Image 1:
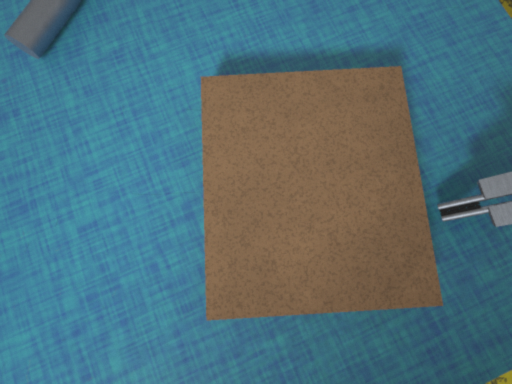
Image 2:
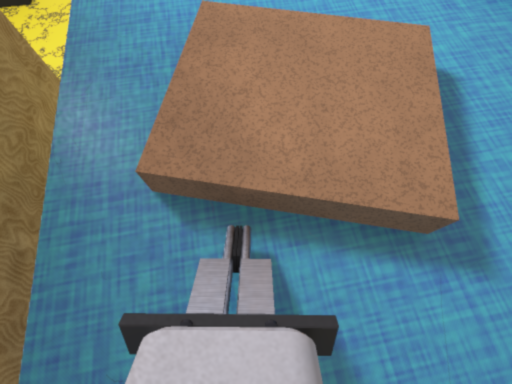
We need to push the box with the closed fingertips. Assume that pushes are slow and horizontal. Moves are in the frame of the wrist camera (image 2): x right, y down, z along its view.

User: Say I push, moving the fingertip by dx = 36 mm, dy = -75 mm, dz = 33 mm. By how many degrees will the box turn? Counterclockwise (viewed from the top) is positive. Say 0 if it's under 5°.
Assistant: 0
